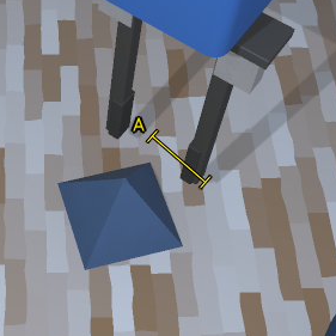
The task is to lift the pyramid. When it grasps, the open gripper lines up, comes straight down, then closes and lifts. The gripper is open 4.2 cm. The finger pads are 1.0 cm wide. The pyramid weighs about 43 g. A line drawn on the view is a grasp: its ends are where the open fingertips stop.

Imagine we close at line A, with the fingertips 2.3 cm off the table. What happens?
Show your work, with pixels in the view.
Open fingertips: (152, 136) and (205, 182)
Way in: clear.
Between the pads: nothing. They close 1.9 cm to the side of it.
Answer: The fingers miss it, and close on air.
